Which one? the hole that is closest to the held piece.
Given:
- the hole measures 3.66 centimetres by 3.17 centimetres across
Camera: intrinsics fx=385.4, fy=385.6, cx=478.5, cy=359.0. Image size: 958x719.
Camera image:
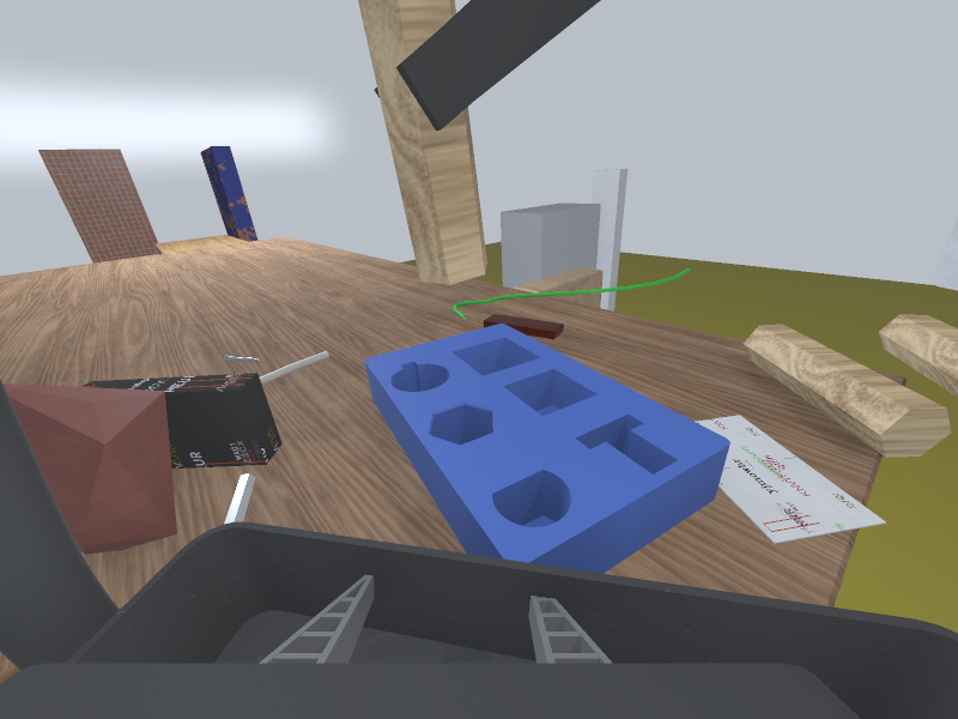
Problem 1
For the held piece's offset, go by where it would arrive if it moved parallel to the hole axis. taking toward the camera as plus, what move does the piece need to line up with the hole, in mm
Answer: +15.5 mm

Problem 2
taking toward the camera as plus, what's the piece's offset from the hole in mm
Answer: -15.5 mm

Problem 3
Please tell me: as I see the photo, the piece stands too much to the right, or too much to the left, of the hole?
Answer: Too much to the right

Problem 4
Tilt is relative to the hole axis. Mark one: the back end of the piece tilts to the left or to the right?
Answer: left

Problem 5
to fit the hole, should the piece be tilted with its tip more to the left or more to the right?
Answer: left

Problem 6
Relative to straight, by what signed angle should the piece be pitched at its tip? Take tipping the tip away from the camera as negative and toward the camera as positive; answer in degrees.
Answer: +5°

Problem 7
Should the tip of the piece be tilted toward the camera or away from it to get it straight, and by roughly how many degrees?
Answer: Toward the camera, 5°
